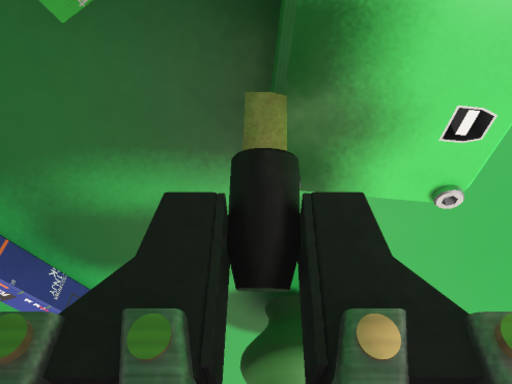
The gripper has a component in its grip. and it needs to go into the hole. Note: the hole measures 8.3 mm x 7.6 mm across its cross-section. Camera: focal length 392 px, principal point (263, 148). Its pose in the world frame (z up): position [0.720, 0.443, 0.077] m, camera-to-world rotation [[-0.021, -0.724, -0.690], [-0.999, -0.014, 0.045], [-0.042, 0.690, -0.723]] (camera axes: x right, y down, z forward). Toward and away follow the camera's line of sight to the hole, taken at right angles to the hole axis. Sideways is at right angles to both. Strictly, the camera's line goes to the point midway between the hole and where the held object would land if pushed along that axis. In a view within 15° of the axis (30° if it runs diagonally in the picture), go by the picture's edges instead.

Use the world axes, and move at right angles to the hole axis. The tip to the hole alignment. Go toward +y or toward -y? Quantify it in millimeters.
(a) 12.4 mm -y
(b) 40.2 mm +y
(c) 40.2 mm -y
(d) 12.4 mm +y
c
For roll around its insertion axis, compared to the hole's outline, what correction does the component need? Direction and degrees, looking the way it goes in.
Clockwise 5°
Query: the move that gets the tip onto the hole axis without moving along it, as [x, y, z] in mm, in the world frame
[-8.0, -40.2, 0.0]
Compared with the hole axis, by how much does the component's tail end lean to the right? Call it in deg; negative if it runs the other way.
-7
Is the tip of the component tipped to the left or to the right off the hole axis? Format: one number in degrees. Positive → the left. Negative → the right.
-7
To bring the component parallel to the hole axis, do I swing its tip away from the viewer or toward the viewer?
away
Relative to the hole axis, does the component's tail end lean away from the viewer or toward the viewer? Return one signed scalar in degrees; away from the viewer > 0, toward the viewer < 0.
22
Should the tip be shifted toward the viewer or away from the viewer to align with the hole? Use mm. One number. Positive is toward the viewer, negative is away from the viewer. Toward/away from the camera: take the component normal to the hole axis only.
-21.2
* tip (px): (266, 102)
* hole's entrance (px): (468, 125)
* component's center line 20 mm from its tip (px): (264, 208)
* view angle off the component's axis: 60°
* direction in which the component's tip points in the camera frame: [0.02, -0.92, 0.39]
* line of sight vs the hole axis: 46°
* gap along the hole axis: 3.5 mm
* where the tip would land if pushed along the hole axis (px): (266, 91)
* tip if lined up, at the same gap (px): (474, 137)
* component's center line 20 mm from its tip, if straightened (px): (261, 184)
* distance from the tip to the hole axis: 41.0 mm
